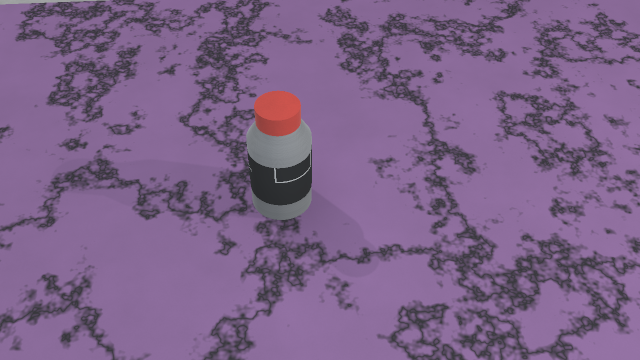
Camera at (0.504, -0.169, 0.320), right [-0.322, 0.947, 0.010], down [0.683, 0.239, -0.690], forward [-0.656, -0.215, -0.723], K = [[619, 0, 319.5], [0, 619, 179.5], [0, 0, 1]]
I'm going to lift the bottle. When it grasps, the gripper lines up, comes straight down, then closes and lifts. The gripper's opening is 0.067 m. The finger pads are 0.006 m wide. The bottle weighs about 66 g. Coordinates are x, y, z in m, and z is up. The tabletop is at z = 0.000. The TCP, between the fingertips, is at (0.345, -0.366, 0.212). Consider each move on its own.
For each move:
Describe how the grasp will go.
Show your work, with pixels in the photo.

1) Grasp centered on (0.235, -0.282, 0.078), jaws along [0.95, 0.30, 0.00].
Open fingertips: (279, 145) and (286, 74)
Their height above the table: 0.078 m
Way in: clear.
The fingers overlap it by 0.004 m from their tips.
Width at the pads: 0.027 m
Once gripped, the pads press on it head-on.
Weight: about 66 g
Center of mass: (280, 159), 0.004 m horizontally from the middle of where it's gripped
The pads can hold that.
Answer: It's held firmly, and lifts cleanly.

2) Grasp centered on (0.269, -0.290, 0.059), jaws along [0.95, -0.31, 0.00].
Open fingertips: (212, 197) and (286, 133)
Their height above the table: 0.059 m
Way in: a finger hits the bottle at (283, 102).
Answer: A finger hits the bottle on the way in.

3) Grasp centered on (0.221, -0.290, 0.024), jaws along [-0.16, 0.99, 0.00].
Open fingertips: (235, 148) and (330, 160)
Their height above the table: 0.024 m
Way in: clear.
The fingers overlap it by 0.042 m from their tips.
They meet a corner or a slope.
That's too steep for friction to hold.
Answer: It slips out as the fingers close.

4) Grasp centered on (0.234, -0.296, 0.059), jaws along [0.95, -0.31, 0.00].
Open fingertips: (228, 153) and (296, 97)
Their height above the table: 0.059 m
Way in: clear.
The fingers overlap it by 0.023 m from their tips.
They meet a corner or a slope.
That's too steep for friction to hold.
Answer: It slips out of the fingers as they lift.

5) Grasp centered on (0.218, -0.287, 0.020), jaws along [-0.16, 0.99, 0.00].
Open fingertips: (240, 149) and (334, 161)
Their height above the table: 0.020 m
Way in: clear.
The fingers overlap it by 0.041 m from their tips.
They meet a corner or a slope.
That's too steep for friction to hold.
Answer: It slips out as the fingers close.

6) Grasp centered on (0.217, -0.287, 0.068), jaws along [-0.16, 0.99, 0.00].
Open fingertips: (234, 94) and (337, 106)
Their height above the table: 0.068 m
Way in: clear.
Between the pads: nothing. They close 0.005 m to the side of it.
Answer: The fingers miss it, and close on air.

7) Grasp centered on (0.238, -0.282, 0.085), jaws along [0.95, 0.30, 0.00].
Open fingertips: (275, 138) and (283, 67)
Their height above the table: 0.085 m
Way in: clear.
Between the pads: nothing. They close 0.003 m short of it.
Answer: The fingers miss it, and close on air.

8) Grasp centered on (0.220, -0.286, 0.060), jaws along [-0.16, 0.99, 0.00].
Open fingertips: (235, 108) and (337, 120)
Their height above the table: 0.060 m
Way in: clear.
The fingers overlap it by 0.006 m from their tips.
They meet a corner or a slope.
That's too steep for friction to hold.
Answer: It slips out as the fingers close.
